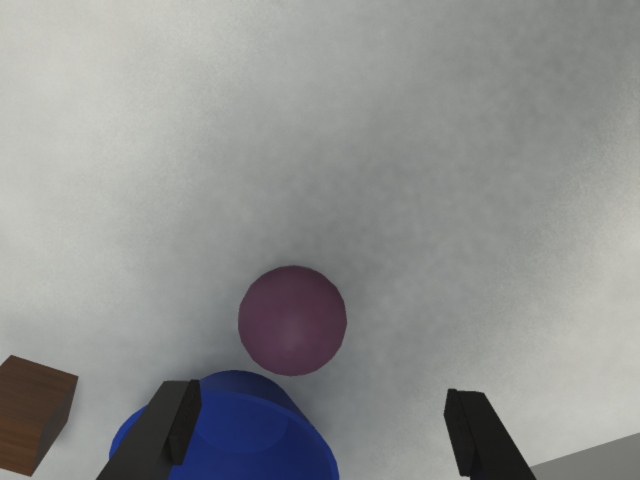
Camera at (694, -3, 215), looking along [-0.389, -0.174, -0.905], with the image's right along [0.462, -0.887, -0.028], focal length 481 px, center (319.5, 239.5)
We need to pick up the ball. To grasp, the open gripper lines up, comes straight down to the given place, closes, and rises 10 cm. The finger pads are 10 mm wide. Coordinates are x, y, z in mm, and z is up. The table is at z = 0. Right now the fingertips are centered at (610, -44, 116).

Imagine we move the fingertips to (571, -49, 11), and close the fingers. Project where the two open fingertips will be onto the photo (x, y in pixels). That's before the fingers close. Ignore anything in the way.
(234, 299) and (365, 304)

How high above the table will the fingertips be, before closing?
11 mm

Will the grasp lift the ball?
Yes.

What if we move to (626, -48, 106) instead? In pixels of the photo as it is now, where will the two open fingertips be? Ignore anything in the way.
(243, 335) and (481, 343)

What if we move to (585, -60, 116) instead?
(219, 468) and (442, 477)

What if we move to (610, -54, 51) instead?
(266, 285) and (432, 290)

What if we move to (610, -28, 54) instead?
(202, 261) and (375, 266)

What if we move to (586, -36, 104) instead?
(156, 409) and (370, 417)

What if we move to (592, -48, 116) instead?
(189, 441) and (419, 449)

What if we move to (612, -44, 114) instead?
(205, 383) and (447, 391)
